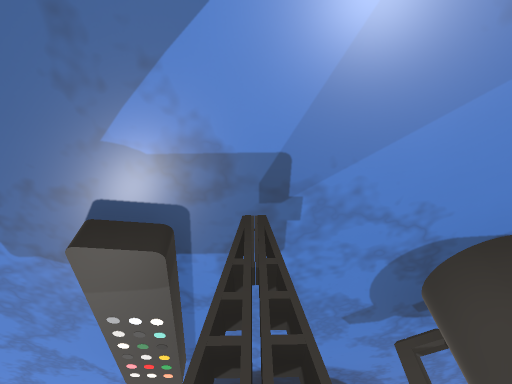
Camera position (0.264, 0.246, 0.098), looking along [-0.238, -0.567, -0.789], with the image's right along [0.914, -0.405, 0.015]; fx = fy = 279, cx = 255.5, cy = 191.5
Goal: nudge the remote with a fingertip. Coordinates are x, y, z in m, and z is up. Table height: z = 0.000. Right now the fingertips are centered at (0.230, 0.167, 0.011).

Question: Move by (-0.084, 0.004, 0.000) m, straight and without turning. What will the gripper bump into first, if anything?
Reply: The remote
